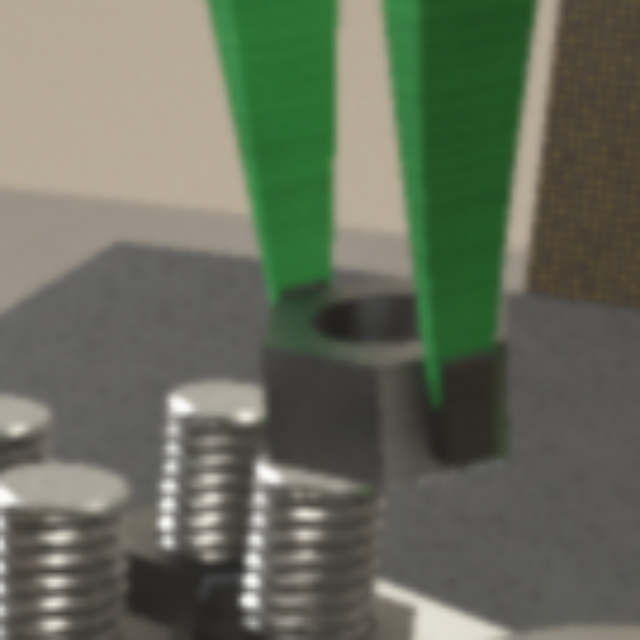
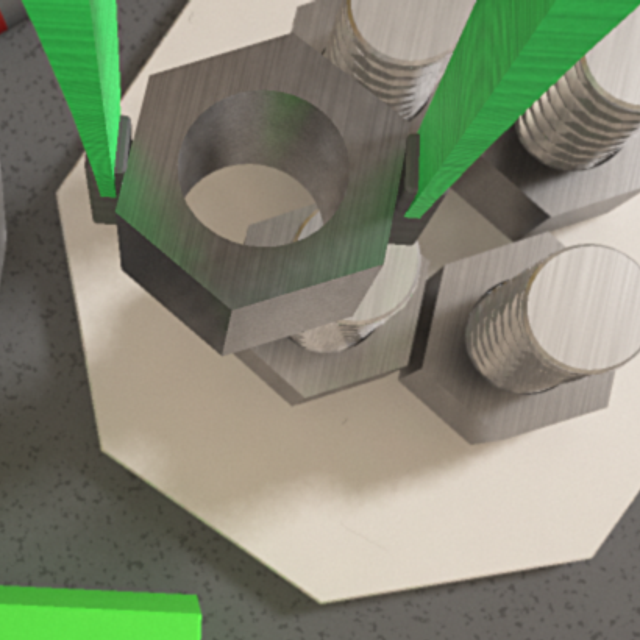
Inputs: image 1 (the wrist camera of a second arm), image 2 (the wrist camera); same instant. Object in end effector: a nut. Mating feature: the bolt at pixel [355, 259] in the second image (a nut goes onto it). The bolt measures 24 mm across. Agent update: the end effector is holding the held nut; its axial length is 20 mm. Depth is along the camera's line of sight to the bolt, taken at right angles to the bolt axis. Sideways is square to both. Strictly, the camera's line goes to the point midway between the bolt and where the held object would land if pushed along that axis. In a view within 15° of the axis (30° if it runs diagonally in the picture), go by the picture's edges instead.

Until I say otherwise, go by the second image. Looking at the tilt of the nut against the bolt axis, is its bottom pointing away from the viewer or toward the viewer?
Toward
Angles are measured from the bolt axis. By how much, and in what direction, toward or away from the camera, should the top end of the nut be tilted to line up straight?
9° toward the camera
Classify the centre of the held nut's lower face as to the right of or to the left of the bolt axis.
Left
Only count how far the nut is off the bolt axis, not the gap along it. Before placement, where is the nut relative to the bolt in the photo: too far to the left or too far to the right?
It's too far to the left.
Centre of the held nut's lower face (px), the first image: [392, 435]
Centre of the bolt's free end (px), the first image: [321, 465]
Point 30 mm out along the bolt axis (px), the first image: [336, 298]
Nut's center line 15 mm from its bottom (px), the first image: [388, 349]
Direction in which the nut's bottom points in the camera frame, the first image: [0.04, 0.88, 0.48]
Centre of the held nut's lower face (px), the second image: [248, 231]
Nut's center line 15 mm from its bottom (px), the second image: [259, 186]
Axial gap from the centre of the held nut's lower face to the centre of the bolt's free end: 11.8 mm
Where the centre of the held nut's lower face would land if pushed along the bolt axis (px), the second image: [243, 250]
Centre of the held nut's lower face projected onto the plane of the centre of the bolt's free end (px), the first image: [385, 502]
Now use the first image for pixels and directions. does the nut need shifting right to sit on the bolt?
no
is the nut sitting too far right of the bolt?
yes
